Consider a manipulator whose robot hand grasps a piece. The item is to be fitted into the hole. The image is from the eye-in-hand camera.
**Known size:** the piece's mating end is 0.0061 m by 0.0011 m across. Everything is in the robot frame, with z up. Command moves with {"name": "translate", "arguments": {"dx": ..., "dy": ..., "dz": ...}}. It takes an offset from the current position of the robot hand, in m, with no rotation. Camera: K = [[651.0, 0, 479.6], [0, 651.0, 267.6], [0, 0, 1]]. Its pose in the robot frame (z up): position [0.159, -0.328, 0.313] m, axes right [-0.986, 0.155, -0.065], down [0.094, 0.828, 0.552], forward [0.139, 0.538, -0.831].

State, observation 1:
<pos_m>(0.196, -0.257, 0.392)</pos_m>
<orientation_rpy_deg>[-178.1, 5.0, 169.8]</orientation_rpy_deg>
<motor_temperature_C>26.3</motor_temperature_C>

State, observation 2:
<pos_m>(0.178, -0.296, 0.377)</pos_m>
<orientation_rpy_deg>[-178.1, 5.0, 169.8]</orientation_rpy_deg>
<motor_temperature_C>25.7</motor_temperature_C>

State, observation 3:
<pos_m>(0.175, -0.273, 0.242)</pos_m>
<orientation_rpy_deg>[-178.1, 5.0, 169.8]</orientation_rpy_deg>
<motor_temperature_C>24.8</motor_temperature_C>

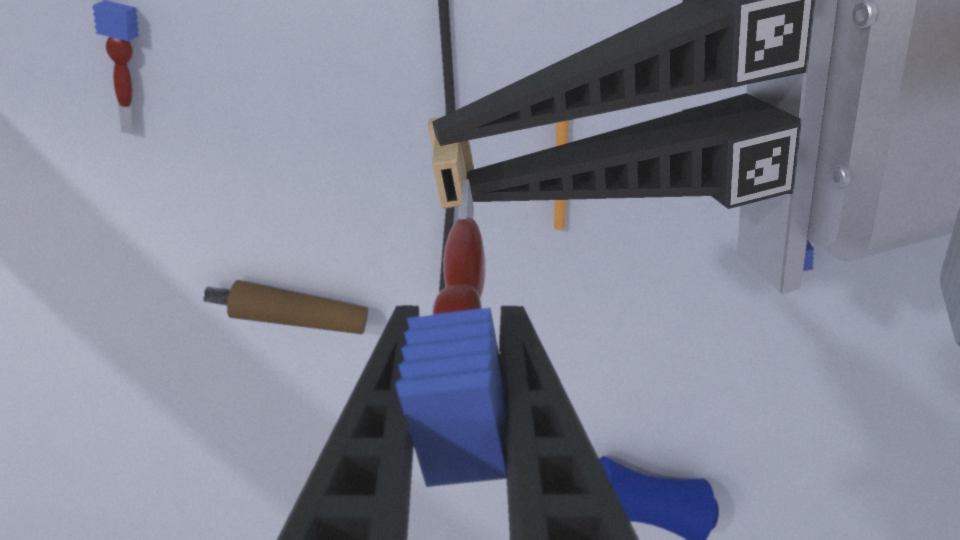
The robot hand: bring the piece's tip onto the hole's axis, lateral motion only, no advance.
{"name": "translate", "arguments": {"dx": 0.004, "dy": -0.001, "dz": 0.000}}
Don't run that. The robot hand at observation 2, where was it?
(0.178, -0.296, 0.377)
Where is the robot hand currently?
(0.175, -0.273, 0.242)
